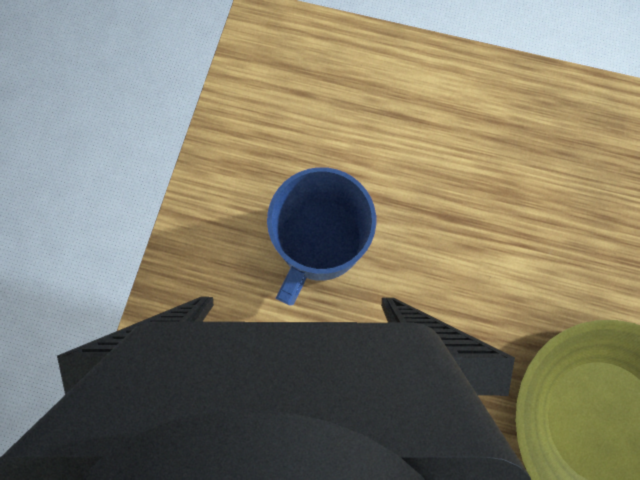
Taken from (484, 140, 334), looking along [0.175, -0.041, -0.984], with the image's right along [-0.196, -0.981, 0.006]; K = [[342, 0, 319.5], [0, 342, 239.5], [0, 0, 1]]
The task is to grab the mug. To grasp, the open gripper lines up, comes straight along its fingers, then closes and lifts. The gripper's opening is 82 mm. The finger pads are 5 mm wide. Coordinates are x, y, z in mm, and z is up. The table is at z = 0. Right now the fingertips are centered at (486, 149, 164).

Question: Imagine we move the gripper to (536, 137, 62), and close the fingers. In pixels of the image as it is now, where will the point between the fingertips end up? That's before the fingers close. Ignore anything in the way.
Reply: (308, 236)

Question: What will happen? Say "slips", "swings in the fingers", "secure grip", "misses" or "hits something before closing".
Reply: hits something before closing
